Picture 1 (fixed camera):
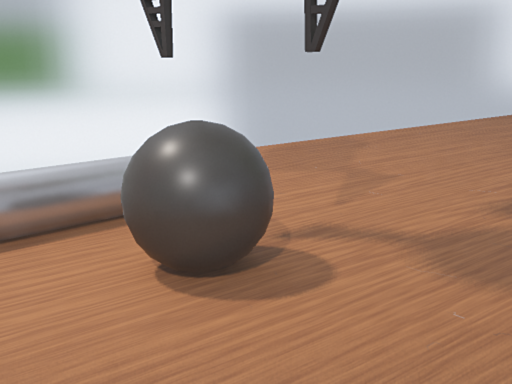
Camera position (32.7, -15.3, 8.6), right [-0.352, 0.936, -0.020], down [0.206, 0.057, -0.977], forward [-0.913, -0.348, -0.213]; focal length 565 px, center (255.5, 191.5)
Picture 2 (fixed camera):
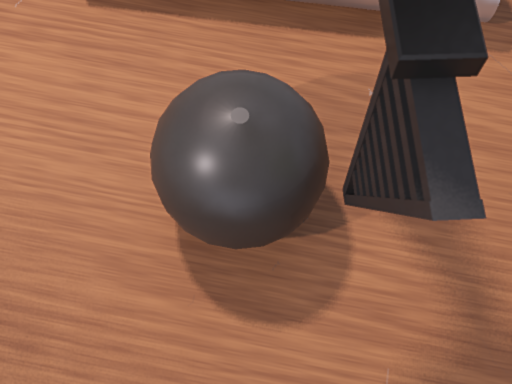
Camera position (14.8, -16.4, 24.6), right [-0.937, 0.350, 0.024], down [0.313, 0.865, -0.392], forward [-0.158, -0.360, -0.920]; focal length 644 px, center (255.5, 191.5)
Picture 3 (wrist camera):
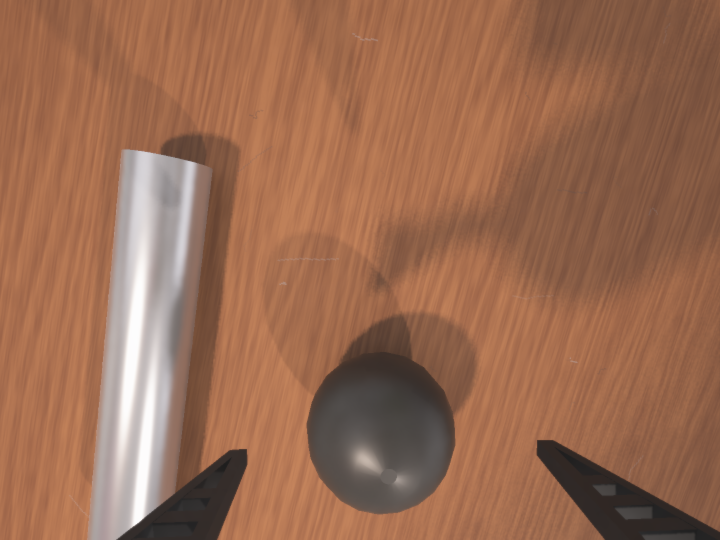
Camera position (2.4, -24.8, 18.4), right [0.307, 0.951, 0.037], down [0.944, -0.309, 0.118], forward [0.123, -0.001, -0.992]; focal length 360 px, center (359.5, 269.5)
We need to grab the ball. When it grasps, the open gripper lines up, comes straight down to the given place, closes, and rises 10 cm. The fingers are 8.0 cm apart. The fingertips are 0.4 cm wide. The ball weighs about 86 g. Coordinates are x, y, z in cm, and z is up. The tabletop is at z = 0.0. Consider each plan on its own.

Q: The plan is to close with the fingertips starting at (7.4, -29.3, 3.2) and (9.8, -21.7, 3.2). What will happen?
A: A finger catches its edge, and pushes it aside.

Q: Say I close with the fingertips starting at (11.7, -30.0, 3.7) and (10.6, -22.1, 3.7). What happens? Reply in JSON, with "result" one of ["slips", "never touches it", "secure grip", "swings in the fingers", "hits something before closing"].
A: {"result": "secure grip"}
